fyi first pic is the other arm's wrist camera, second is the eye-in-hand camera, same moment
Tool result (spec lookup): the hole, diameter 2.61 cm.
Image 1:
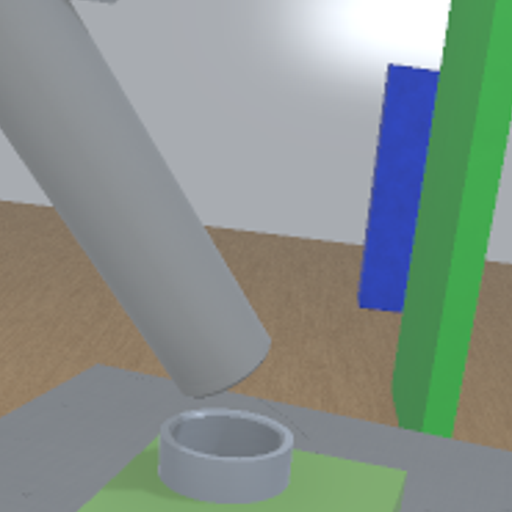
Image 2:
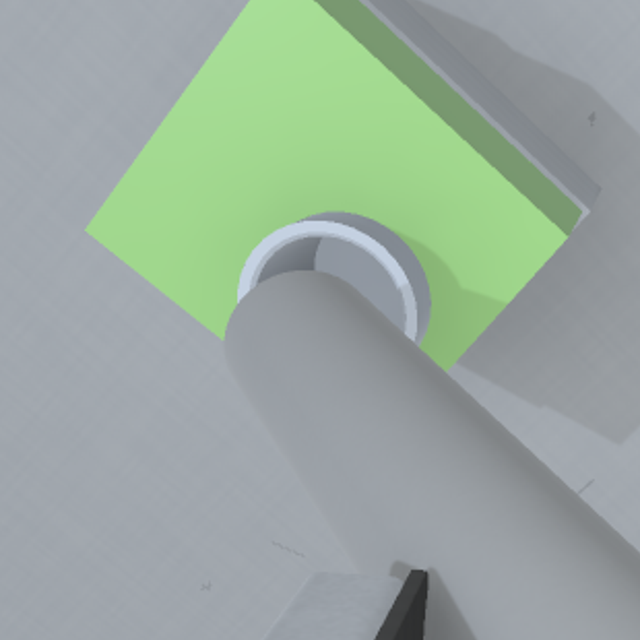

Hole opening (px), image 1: (227, 433)
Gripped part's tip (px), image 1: (227, 367)
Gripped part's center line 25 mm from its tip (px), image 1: (169, 276)
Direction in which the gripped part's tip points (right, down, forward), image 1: [0.42, 0.72, 0.55]
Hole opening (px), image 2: (327, 311)
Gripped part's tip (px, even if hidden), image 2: (301, 340)
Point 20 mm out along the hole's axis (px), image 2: (287, 340)
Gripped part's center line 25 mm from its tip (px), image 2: (352, 400)
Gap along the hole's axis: 16.3 mm
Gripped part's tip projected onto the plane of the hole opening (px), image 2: (333, 316)
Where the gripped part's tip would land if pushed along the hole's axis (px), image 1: (222, 432)

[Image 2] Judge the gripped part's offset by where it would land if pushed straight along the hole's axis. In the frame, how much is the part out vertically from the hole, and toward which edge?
0.9 mm, toward the bottom edge

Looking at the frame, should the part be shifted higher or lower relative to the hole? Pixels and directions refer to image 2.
Higher

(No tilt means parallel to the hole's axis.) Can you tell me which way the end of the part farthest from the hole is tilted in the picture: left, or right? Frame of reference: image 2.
Right

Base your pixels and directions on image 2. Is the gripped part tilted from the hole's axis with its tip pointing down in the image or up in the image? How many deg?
Up, 7°

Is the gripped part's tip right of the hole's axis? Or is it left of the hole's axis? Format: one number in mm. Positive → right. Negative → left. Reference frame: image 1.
-1.3

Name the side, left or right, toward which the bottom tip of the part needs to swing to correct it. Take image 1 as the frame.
left

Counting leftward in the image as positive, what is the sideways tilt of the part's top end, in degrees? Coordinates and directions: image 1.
33°
